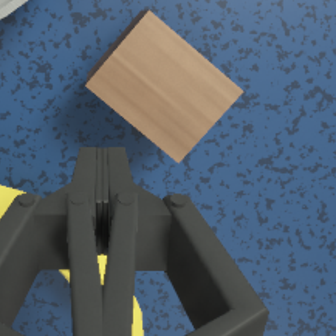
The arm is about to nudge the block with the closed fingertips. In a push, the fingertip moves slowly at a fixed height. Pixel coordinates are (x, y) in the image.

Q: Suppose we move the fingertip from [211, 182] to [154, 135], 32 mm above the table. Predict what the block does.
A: It slides, and turns clockwise by about 30° (seen from above).
